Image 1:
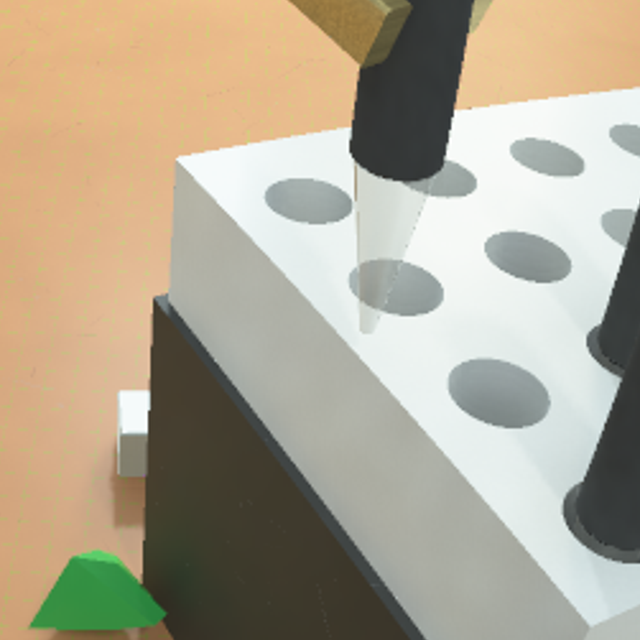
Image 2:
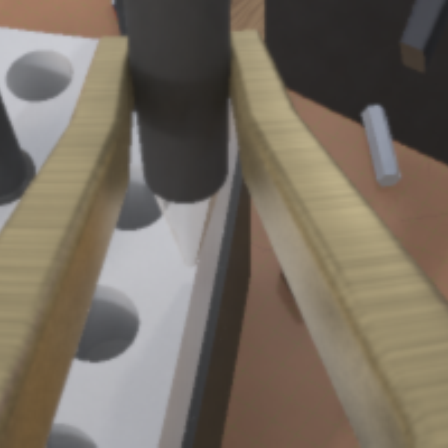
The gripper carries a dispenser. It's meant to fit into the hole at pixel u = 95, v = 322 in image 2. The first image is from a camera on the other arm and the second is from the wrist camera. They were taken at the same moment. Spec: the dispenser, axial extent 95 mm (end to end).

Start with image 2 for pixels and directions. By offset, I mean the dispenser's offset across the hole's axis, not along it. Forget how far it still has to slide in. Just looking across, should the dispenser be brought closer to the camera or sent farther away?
closer

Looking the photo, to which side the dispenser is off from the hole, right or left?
Right

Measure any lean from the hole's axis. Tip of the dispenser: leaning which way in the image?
Left

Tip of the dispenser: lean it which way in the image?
Right
